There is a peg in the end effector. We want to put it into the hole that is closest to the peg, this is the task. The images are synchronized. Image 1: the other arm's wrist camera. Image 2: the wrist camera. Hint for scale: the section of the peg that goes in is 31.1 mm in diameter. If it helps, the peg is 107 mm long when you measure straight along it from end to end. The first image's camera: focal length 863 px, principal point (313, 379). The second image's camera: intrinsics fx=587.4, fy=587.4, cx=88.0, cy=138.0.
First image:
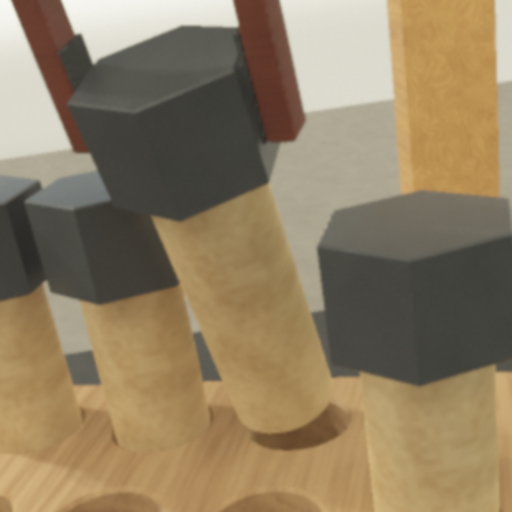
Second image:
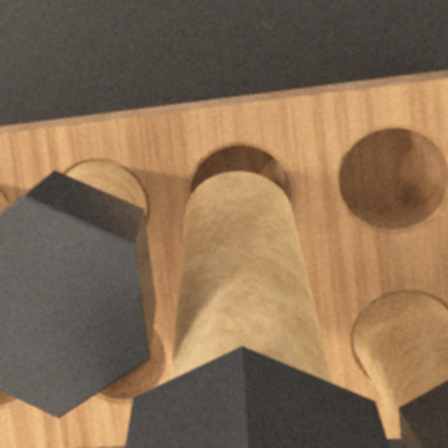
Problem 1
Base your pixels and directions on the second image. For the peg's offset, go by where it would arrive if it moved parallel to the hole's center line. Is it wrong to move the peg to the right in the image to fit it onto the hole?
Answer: No
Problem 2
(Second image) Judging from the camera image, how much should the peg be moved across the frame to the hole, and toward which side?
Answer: 2 mm toward the right
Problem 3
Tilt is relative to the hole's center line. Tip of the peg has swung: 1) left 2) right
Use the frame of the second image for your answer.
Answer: 2
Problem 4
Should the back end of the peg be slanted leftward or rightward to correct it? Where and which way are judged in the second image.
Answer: It should be slanted rightward.
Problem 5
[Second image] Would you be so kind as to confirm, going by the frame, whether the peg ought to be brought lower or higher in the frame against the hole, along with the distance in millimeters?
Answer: Higher, 4 mm
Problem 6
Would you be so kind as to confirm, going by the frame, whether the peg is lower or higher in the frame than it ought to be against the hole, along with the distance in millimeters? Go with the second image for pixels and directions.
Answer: Lower, 4 mm
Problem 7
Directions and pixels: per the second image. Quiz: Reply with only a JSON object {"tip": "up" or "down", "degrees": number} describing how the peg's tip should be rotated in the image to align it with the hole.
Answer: {"tip": "down", "degrees": 15.6}
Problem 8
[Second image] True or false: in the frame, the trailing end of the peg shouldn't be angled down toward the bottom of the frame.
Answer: True
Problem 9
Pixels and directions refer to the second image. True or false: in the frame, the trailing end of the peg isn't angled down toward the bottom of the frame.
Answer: False
